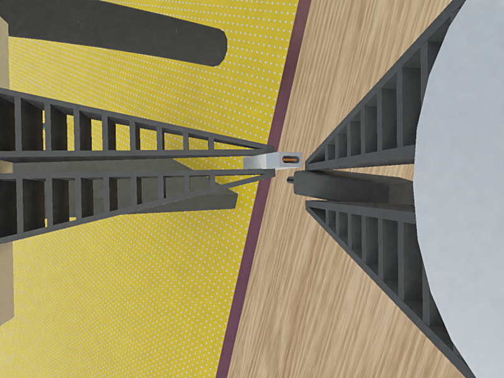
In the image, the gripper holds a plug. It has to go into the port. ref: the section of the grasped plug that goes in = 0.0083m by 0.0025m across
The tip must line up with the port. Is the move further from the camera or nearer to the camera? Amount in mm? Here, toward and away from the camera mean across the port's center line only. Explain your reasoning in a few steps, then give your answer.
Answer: Tip at x=295, y=179, port at x=291, y=159
Gap along the axis ≈ 7.0 mm
Pushed straight in, it lands at x=282, y=180
Its miss has a component of 10.6 px nearer to the camera
Scale that way ≈ 2.03 px/mm
Offset = 10.6 / 2.03 = 5.2 mm
Answer: further, 5.2 mm

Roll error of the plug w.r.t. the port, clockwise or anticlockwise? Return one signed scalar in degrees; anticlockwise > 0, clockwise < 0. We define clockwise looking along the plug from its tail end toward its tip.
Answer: 4

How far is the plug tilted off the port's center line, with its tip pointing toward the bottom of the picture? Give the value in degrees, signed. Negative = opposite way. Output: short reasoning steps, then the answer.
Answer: Tip at x=295, y=179
30 mm back along its center line: x=358, y=188
If it were straight, that would be at x=359, y=174
The difference has a component of 13.8 px toward the bottom of the picture
At about 3.22 px/mm, that's 13.8 / 3.22 = 4.3 mm
Its tail end leans asin(4.3 / 30) = 8° that way, so its tip points toward the top of the picture
Answer: -8

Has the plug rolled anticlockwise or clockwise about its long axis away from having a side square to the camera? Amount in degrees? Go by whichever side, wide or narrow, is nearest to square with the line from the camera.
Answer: anticlockwise, 10°

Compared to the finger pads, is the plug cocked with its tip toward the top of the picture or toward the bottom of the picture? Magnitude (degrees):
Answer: up, 6°

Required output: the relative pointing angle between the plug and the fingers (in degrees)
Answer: 23°

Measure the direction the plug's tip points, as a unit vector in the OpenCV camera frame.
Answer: [-0.58, -0.11, 0.80]

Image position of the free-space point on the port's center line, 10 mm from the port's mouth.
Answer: x=309, y=157

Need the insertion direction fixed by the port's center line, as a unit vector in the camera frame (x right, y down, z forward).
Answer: [-0.59, 0.03, 0.81]

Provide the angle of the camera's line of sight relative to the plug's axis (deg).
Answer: 41°

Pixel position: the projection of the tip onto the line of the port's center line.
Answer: x=303, y=157

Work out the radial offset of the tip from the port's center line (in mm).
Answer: 9.0 mm
